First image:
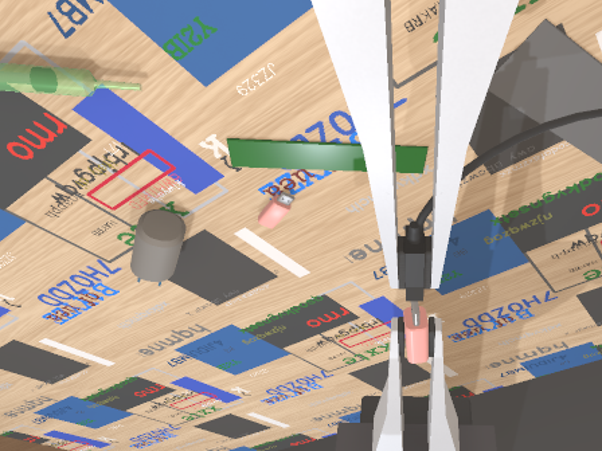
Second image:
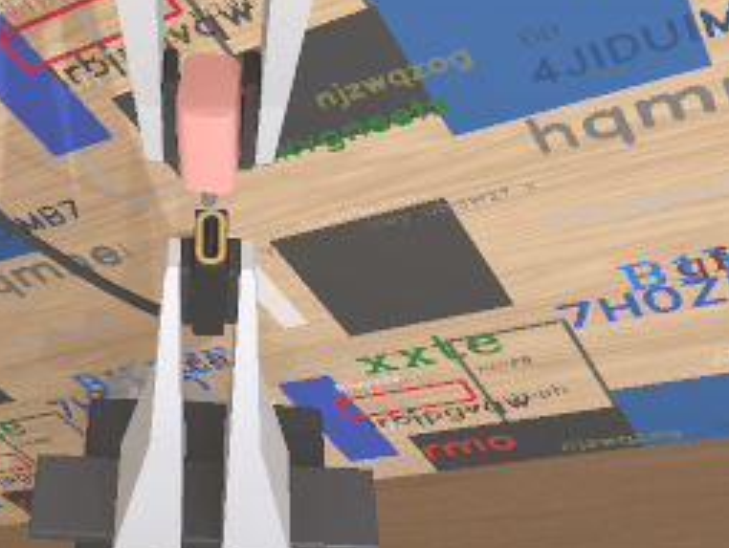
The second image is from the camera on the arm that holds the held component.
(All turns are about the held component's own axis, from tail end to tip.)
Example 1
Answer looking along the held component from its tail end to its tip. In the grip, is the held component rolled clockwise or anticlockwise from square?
clockwise
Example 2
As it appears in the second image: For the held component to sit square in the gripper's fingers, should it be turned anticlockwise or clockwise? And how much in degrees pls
anticlockwise, 7°
